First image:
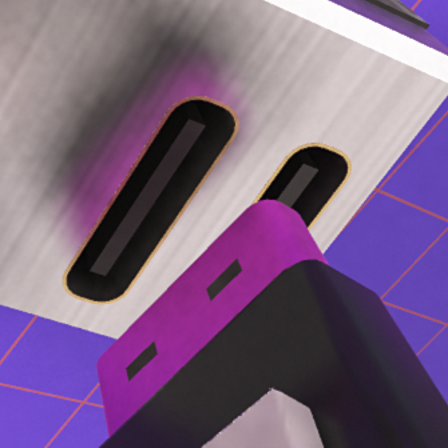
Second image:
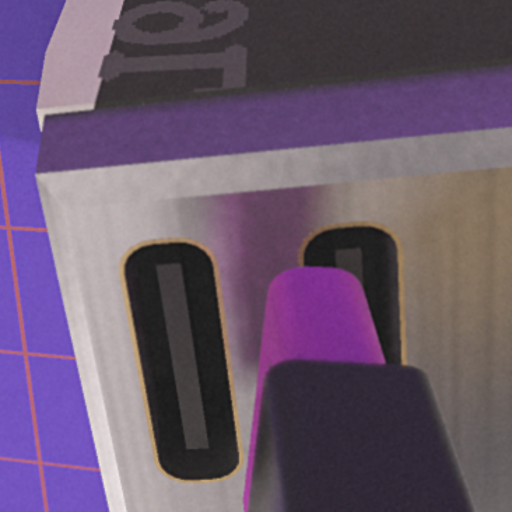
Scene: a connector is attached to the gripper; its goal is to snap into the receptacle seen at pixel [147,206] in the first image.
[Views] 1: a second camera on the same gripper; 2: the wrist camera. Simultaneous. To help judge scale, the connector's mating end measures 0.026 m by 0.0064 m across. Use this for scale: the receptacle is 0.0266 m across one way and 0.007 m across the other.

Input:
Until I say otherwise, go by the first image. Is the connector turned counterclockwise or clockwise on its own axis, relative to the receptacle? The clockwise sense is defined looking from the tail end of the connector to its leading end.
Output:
clockwise
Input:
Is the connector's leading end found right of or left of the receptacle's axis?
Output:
right
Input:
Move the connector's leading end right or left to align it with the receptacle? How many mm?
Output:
1.7 mm left
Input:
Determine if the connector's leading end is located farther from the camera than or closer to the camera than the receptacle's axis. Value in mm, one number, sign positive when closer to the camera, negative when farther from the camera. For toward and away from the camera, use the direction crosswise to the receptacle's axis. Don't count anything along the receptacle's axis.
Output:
-6.1
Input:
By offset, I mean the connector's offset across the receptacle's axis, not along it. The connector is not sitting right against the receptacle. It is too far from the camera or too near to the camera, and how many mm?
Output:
Too far from the camera, by 6.1 mm.
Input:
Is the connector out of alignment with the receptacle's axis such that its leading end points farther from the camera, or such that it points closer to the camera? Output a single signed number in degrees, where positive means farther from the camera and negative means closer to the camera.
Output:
0.0
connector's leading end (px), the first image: (195, 296)
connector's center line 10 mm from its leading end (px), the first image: (228, 391)
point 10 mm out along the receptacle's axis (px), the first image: (171, 283)
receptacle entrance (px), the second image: (356, 357)
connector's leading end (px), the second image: (298, 402)
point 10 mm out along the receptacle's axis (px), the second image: (386, 466)
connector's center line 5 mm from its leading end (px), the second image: (309, 462)
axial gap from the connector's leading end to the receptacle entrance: 6.8 mm
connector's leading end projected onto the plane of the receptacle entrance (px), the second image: (284, 332)
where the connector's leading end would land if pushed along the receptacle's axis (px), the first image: (176, 244)
